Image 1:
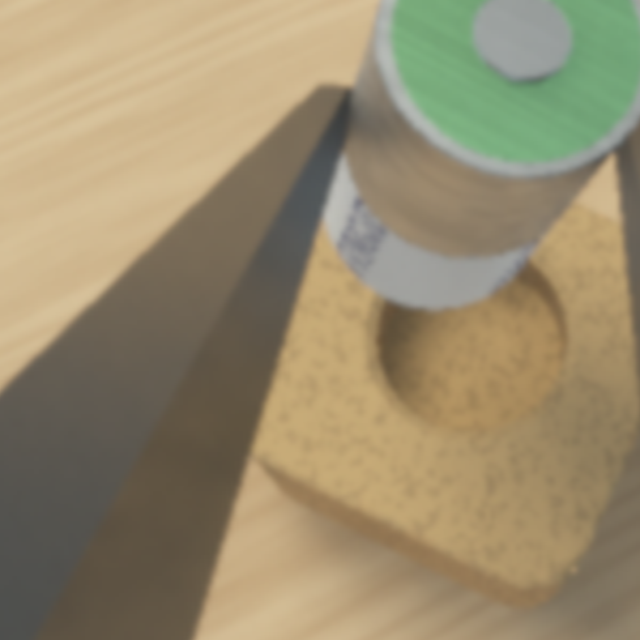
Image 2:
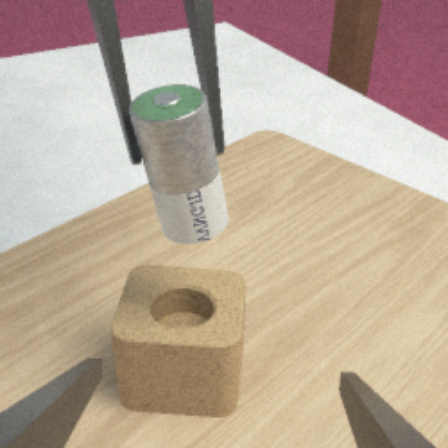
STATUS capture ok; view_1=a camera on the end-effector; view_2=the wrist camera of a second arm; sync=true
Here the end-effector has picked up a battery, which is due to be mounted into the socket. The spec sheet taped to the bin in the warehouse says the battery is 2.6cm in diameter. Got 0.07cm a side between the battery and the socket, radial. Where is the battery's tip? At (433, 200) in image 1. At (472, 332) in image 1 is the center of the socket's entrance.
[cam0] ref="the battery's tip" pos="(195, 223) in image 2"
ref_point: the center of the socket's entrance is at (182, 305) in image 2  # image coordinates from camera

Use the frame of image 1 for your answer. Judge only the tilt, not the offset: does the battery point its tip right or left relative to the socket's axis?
Left

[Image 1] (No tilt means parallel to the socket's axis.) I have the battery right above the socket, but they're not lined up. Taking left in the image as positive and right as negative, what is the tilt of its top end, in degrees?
-10°

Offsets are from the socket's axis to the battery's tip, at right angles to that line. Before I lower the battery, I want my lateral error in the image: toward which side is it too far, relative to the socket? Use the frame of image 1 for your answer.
The left.

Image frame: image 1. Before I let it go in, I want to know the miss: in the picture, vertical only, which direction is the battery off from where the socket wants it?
Up

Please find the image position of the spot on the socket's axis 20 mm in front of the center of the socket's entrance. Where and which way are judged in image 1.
(472, 298)

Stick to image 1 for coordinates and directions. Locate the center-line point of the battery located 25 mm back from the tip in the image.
(471, 130)

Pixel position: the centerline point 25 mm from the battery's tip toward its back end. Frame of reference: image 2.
(182, 167)

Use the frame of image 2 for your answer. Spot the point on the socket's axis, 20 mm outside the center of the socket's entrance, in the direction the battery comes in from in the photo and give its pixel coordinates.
(180, 268)

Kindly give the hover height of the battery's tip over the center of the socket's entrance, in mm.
44

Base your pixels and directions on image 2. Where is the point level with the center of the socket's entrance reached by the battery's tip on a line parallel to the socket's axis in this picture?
(196, 311)

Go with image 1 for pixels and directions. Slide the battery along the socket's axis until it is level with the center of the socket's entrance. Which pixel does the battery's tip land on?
(440, 292)
